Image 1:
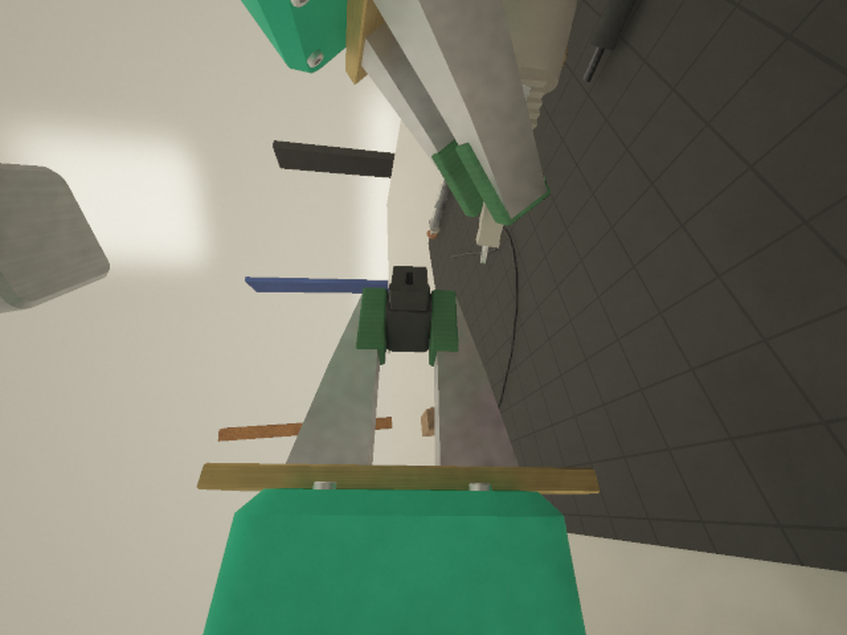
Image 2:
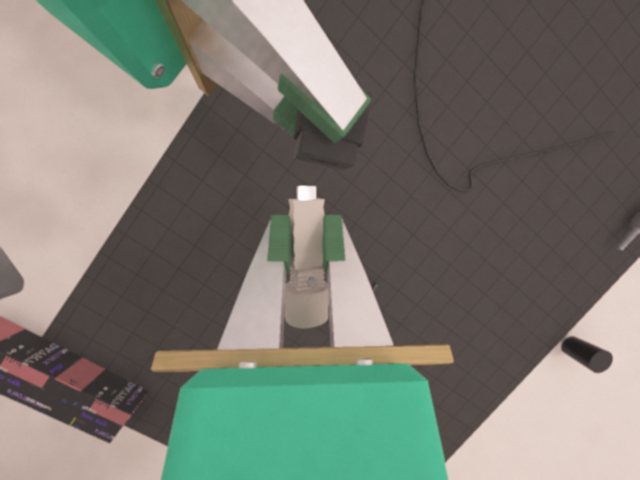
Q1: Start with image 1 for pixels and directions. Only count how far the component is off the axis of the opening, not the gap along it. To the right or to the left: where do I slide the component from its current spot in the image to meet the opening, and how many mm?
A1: To the left, 24.4 mm
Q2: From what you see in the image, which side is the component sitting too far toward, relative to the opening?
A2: The right
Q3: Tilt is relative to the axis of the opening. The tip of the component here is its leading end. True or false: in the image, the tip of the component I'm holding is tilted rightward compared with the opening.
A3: False
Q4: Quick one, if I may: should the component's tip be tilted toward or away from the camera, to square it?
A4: Away
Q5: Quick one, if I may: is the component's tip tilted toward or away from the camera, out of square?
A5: Toward
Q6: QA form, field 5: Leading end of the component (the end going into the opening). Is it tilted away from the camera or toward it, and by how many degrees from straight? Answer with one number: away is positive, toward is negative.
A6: -11.5°
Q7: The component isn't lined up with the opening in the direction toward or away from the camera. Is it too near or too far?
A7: Too far
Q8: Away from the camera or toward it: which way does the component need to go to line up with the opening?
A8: toward
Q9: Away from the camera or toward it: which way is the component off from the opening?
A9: away
